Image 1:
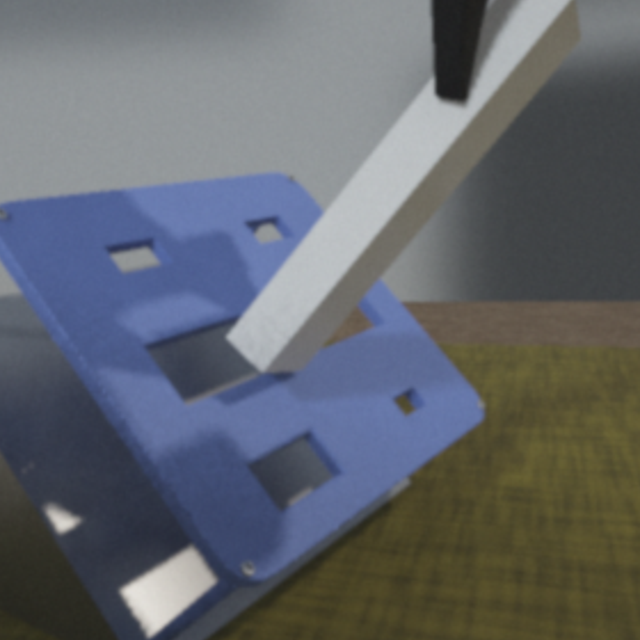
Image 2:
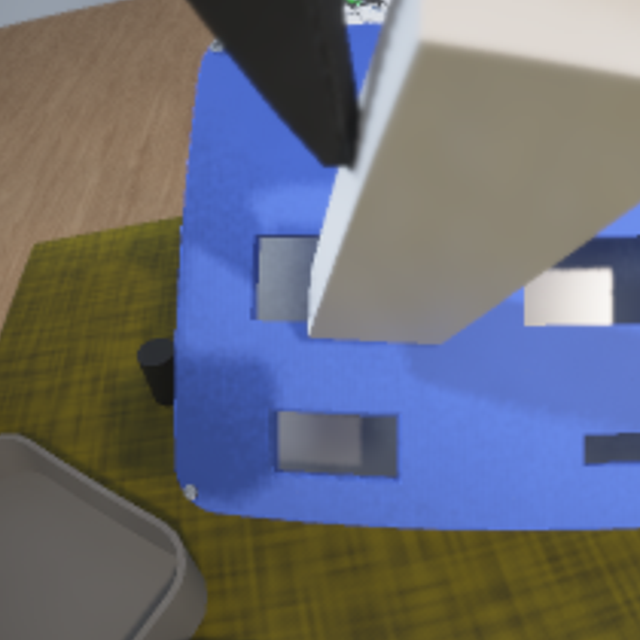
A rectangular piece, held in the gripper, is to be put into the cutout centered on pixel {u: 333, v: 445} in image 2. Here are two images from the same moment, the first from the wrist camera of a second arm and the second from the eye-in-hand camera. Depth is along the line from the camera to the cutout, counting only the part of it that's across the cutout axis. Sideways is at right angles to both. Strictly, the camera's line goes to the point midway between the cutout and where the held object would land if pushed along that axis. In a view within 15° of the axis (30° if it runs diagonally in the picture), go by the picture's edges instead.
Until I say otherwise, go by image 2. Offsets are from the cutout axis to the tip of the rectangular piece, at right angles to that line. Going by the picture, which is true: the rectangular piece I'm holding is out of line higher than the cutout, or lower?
higher
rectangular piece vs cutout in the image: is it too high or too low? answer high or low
high
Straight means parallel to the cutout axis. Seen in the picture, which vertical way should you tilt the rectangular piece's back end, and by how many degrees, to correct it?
Down, 9°
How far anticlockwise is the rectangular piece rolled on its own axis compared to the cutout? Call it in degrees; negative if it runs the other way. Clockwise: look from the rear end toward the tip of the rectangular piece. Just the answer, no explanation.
0
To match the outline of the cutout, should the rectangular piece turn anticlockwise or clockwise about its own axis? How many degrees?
0 deg
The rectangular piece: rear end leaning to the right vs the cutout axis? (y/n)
yes
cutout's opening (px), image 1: (298, 467)
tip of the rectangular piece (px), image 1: (265, 354)
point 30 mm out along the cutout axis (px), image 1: (356, 415)
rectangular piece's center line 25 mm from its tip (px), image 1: (313, 296)
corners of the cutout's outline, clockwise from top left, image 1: (248, 464), (312, 429), (344, 470), (282, 510)
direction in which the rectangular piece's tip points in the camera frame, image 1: [-0.60, 0.75, 0.28]
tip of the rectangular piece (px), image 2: (375, 309)
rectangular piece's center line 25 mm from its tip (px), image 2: (392, 286)
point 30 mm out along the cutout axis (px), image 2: (300, 461)
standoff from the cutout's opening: 7.1 mm
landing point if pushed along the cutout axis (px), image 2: (380, 311)
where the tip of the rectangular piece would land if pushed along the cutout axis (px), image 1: (254, 367)
